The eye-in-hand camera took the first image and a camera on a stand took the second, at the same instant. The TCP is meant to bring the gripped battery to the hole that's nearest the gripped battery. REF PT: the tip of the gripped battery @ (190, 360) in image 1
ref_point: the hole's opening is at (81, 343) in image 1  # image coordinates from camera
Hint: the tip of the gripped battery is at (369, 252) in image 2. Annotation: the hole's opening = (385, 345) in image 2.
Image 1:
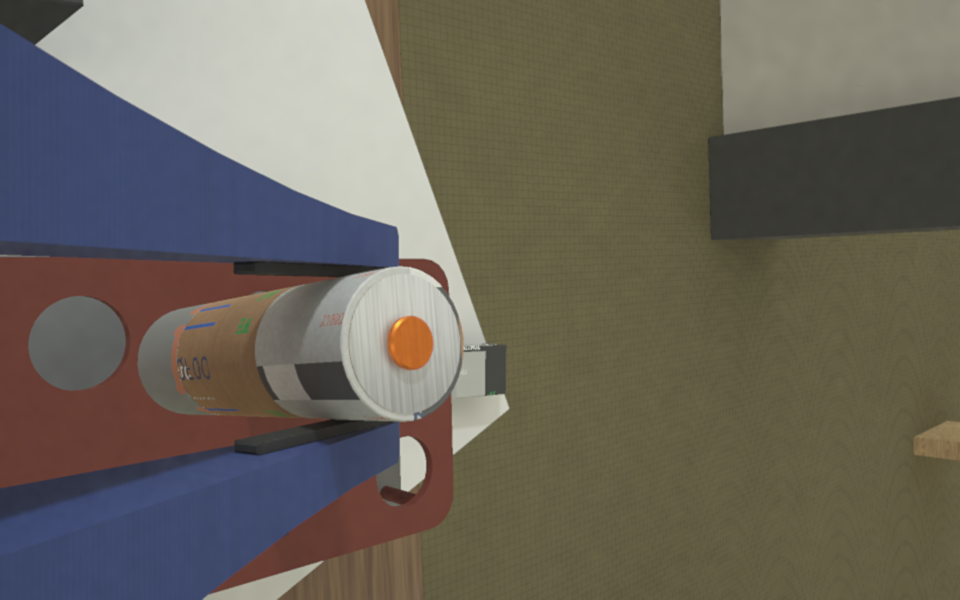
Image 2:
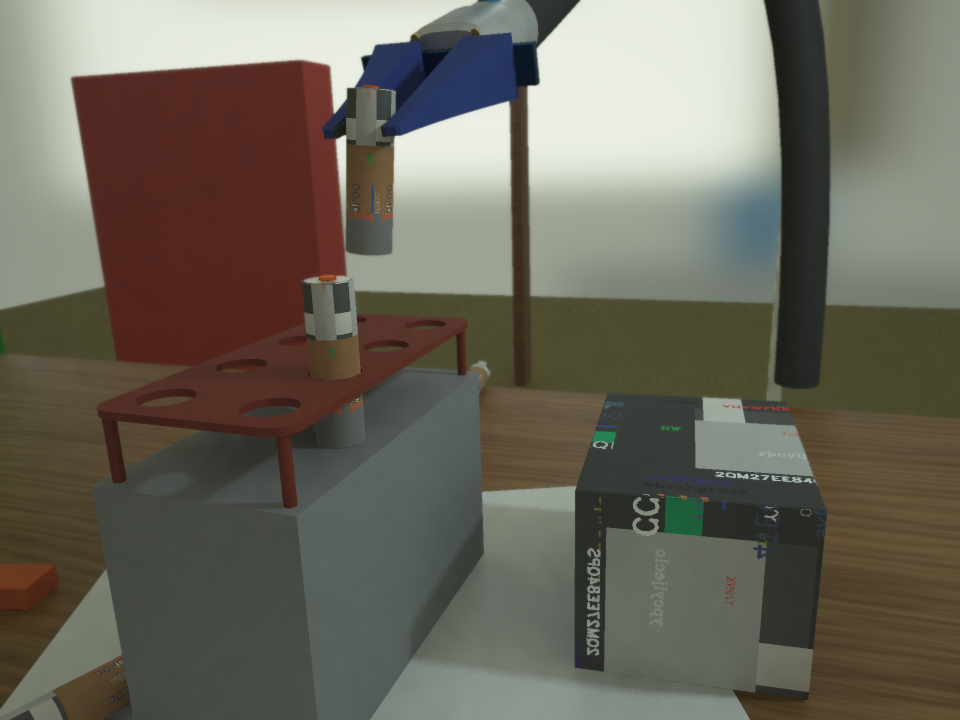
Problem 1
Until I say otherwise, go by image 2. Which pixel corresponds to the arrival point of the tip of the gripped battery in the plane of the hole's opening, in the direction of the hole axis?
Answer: (375, 348)
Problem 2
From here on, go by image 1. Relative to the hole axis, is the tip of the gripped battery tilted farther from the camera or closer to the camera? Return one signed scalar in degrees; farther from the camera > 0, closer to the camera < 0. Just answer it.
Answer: 1
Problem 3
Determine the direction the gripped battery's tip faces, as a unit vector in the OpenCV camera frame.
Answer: [-0.68, 0.09, 0.73]
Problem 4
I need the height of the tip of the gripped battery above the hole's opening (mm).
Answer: 45.4
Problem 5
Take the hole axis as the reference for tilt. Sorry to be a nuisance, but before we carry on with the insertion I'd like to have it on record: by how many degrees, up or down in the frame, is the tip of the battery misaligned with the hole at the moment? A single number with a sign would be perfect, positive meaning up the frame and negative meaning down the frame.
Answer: -5°
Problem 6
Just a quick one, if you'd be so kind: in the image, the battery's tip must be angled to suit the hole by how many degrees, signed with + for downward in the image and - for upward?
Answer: -5°
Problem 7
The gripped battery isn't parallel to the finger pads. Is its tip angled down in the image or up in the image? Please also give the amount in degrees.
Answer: 5° down
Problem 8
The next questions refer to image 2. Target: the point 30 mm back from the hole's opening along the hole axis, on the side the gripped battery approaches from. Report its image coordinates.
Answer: (381, 283)
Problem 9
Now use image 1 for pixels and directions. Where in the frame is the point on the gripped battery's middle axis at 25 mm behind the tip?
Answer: (250, 356)
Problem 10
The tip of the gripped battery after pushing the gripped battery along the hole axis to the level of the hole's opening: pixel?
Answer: (110, 349)
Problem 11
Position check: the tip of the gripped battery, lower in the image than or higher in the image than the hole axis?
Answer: lower
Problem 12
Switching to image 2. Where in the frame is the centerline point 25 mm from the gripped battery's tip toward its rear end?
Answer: (369, 196)
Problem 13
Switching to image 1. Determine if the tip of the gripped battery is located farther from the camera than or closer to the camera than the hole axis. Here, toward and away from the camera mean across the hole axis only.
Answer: farther
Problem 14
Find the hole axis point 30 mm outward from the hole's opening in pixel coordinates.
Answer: (128, 349)
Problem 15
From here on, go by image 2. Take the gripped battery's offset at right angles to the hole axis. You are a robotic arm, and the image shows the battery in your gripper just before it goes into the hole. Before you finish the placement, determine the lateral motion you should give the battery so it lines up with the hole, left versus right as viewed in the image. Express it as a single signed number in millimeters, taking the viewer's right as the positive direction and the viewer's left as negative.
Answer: +4.7 mm
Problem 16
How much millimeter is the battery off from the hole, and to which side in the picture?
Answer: 4.7 mm to the left
